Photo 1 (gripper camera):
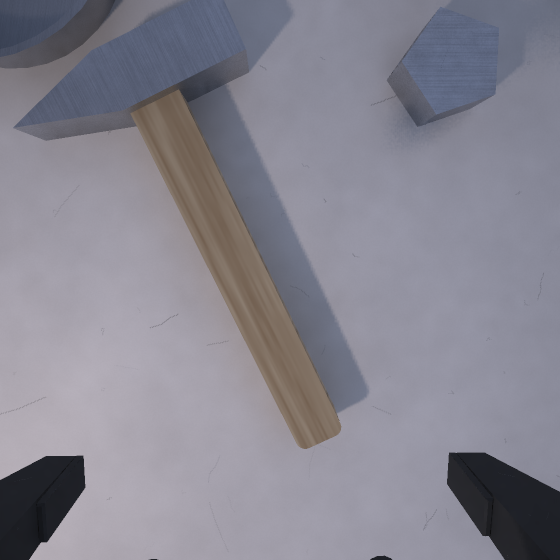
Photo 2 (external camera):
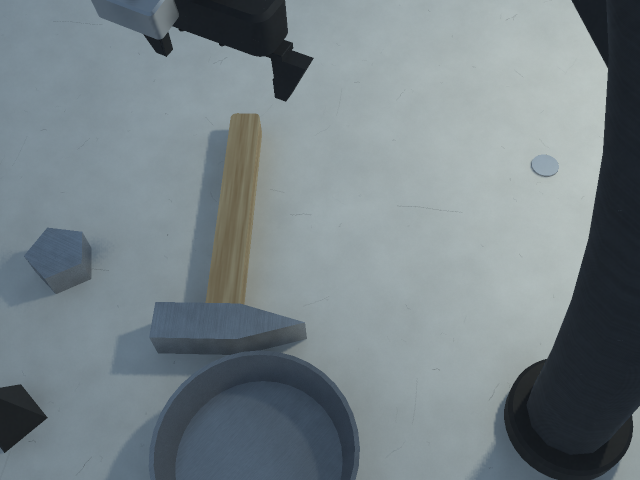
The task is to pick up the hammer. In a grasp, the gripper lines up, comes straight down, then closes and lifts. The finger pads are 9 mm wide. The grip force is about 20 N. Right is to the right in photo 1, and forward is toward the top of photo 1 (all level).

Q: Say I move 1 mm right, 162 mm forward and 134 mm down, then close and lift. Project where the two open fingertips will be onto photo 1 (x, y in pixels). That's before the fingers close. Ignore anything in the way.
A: [179, 44] and [360, 48]

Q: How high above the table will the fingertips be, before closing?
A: 9 mm

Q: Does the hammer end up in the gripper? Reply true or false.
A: false

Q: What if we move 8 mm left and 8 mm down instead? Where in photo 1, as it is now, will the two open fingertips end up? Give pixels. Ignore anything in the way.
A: [68, 455] and [408, 452]
